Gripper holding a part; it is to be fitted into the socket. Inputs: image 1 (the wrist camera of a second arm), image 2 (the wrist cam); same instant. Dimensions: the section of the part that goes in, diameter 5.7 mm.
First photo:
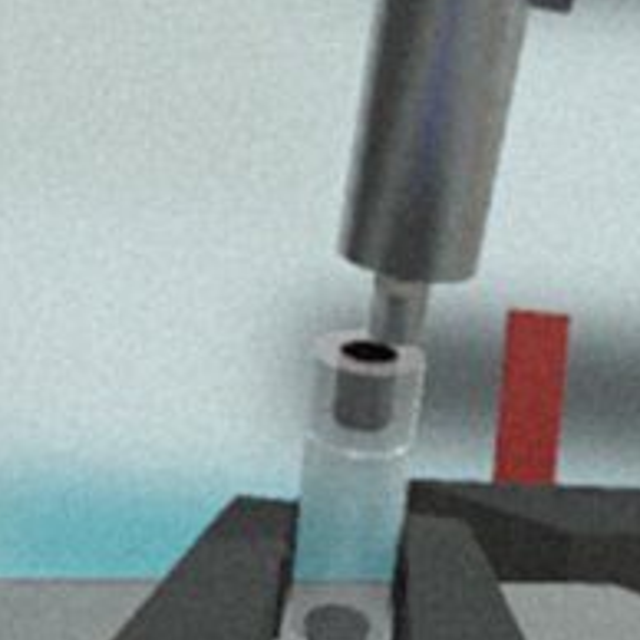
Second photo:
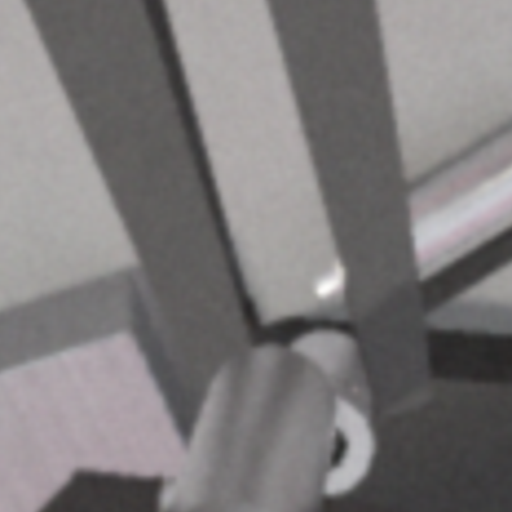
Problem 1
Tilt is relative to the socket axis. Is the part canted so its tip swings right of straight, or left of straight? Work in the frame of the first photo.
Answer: Left

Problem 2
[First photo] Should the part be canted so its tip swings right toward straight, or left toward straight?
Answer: Right

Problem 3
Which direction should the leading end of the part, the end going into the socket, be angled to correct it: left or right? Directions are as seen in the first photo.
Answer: right

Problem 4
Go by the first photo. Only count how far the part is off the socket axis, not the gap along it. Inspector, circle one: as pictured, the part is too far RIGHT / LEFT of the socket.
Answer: Right

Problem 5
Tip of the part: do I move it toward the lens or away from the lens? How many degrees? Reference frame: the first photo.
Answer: Away from the lens, 3°

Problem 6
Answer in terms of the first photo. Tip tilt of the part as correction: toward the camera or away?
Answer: As correction, the tip should be tilted 3° away from the camera.

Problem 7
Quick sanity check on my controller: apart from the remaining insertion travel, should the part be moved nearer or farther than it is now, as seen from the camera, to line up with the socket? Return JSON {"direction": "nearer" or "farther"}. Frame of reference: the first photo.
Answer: {"direction": "farther"}

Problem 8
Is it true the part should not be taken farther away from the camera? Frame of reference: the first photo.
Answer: No

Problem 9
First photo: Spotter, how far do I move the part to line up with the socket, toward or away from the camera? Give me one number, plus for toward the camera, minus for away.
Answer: -9.6 mm
